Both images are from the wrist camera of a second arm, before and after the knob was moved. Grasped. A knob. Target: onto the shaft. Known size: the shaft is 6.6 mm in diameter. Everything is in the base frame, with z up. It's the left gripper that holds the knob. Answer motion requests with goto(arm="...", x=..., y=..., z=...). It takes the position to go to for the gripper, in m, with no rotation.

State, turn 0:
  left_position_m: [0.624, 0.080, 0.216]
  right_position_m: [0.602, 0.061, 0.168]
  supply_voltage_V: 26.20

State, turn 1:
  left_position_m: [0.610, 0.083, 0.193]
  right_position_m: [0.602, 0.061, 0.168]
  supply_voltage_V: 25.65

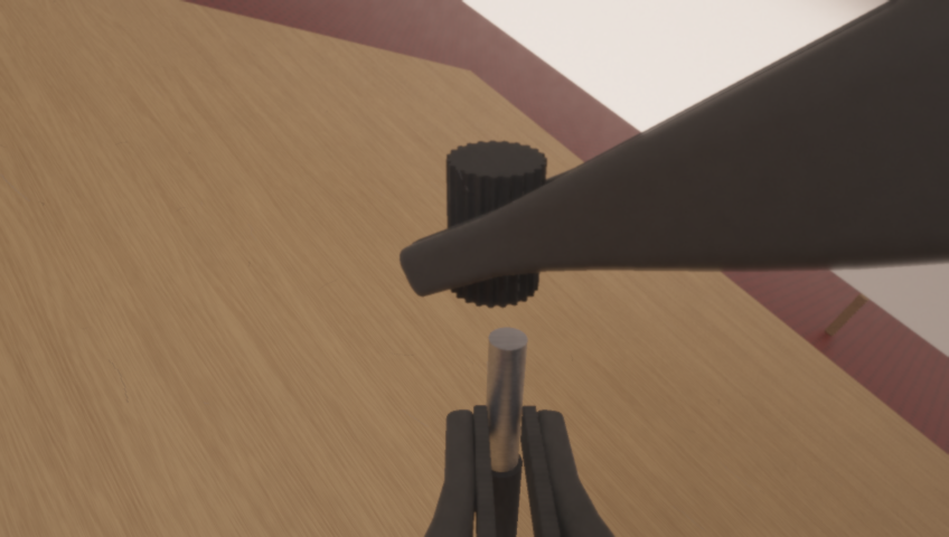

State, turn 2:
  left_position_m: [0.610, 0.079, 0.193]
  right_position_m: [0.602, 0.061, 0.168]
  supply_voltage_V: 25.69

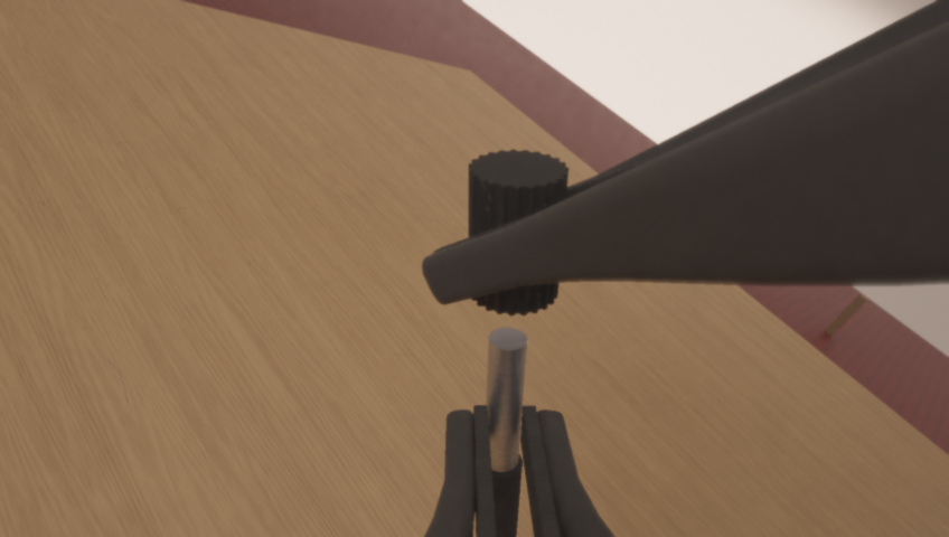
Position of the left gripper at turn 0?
[0.624, 0.080, 0.216]

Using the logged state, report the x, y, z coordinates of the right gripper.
[0.602, 0.061, 0.168]
